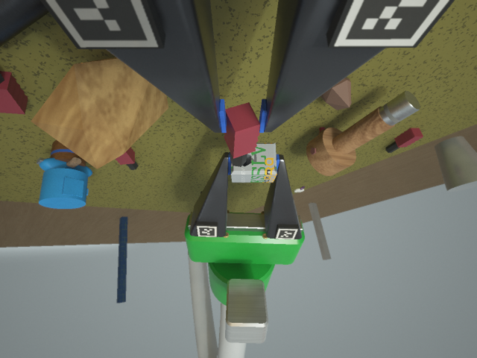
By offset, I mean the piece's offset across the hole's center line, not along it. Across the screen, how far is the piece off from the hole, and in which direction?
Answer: 4 mm to the left
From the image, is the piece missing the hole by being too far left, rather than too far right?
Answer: Yes
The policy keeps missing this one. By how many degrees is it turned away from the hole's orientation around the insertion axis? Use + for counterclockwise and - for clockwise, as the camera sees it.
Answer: 22°
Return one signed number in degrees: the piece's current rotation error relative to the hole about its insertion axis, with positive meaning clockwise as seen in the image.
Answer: -22
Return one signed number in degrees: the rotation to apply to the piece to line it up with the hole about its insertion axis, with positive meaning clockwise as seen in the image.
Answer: 22
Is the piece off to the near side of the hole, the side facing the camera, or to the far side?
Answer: near
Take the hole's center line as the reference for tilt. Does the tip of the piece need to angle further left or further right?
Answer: Further right
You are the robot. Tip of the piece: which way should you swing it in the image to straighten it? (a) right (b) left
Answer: a
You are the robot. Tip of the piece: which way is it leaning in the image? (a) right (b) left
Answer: b
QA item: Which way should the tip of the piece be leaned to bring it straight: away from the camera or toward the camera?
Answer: The tip should be leaned 6° away from the camera.
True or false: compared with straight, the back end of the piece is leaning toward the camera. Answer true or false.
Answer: false
